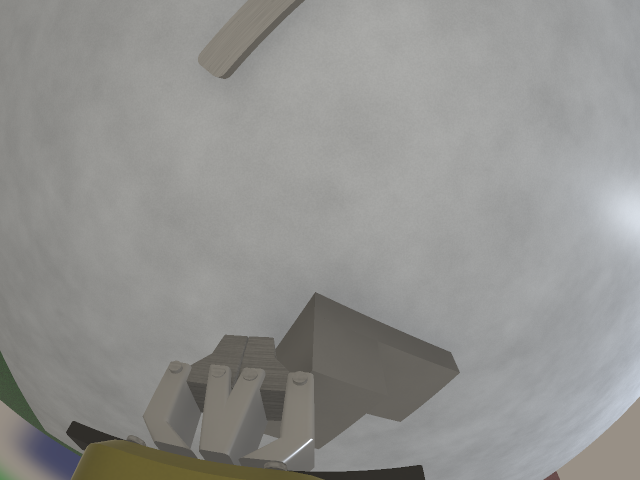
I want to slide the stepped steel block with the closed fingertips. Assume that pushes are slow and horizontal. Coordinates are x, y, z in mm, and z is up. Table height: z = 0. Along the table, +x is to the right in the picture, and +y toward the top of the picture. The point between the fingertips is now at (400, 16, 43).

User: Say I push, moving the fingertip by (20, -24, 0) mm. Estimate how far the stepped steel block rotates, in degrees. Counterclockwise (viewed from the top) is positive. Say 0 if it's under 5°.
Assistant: 0

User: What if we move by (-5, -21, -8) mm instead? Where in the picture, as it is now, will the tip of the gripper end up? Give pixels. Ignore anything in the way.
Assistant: (250, 373)

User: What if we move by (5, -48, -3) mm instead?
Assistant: (276, 415)
